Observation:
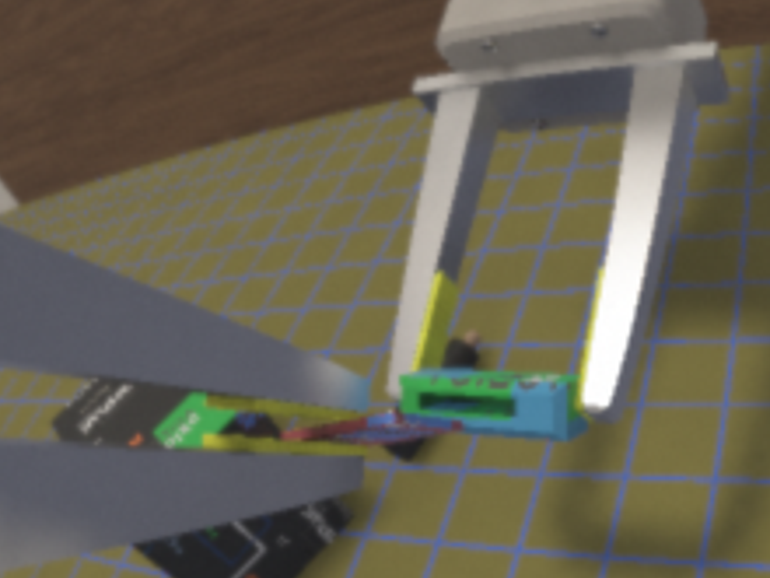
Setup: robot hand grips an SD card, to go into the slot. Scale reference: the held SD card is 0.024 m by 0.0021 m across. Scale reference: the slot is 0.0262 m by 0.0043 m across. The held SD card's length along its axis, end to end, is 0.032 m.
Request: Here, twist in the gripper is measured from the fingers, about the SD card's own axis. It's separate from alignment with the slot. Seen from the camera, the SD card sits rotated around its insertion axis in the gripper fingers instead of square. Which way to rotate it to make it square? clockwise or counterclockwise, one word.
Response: clockwise

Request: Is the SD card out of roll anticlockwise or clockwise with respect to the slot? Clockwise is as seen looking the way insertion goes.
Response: anticlockwise

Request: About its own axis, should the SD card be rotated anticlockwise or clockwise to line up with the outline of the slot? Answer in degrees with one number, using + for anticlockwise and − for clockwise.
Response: -12.6

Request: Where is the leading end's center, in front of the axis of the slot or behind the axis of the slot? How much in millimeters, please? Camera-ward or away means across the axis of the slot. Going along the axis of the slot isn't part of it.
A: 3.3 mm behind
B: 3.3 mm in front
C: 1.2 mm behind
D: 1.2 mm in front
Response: A

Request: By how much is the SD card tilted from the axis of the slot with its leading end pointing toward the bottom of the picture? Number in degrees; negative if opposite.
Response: 10.1

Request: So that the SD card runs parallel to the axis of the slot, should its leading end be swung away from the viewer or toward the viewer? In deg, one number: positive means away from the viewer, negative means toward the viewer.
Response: -12.1

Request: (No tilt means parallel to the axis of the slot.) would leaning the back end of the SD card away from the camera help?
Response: yes

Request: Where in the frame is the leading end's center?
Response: (412, 434)

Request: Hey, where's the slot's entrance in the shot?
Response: (465, 404)

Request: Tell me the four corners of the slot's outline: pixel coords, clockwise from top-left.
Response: (418, 392), (516, 397), (516, 416), (419, 409)

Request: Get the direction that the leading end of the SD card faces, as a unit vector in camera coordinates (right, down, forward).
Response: [0.33, 0.08, 0.94]

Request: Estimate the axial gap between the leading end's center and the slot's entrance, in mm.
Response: 19.8 mm

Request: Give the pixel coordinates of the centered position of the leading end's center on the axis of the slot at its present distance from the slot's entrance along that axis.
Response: (419, 418)

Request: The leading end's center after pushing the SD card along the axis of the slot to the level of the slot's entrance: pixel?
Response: (458, 418)

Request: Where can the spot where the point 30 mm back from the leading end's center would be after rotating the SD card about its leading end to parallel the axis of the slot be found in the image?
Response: (323, 465)
